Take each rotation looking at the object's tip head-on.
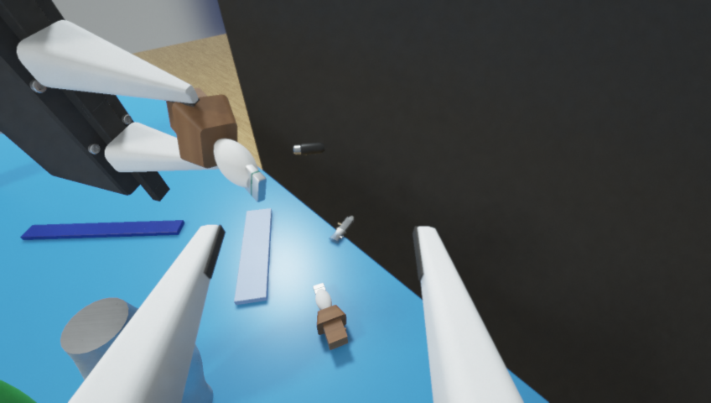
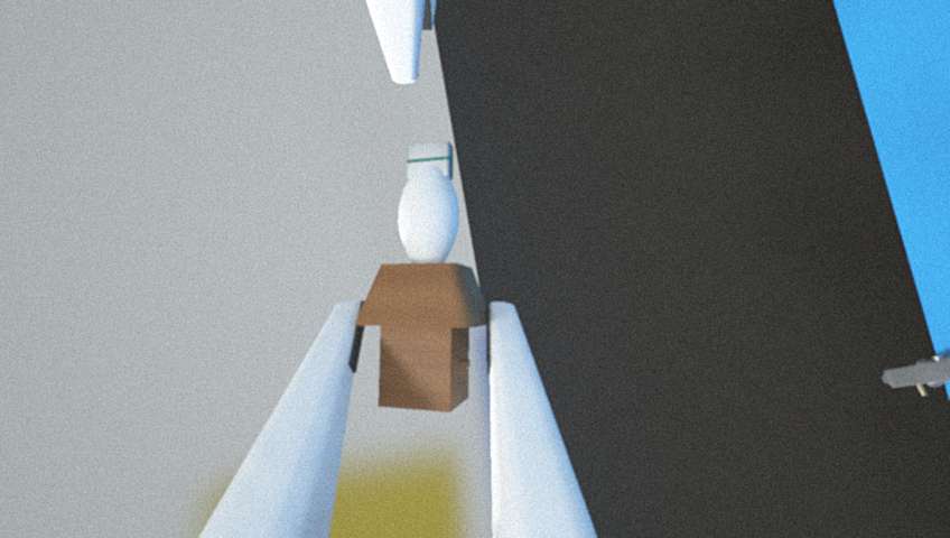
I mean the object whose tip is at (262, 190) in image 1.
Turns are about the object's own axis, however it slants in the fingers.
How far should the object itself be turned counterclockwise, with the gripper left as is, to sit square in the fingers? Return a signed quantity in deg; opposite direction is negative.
+16
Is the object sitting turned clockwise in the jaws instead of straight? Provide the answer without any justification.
yes
